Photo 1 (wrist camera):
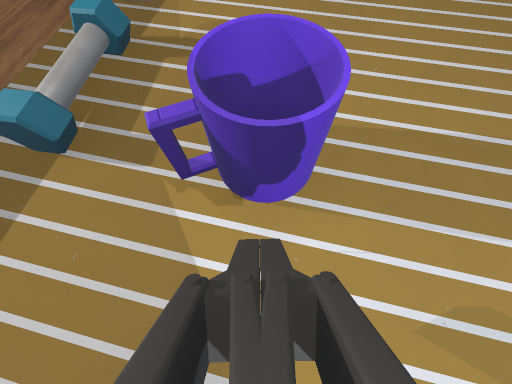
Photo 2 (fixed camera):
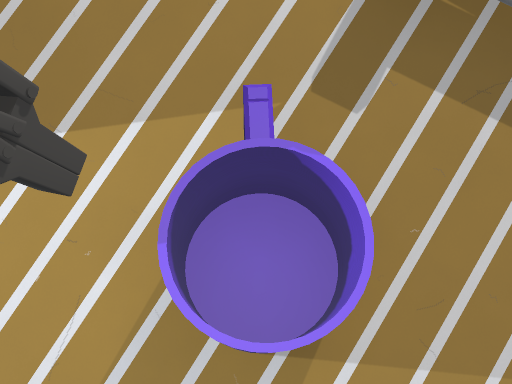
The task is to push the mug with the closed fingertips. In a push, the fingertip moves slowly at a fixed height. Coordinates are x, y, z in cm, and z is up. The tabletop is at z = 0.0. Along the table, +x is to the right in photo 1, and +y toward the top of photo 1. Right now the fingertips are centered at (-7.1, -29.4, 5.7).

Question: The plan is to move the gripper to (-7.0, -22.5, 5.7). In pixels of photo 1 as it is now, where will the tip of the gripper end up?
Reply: (259, 143)

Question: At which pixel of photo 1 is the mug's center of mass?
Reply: (258, 131)

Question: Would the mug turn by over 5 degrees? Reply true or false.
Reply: false
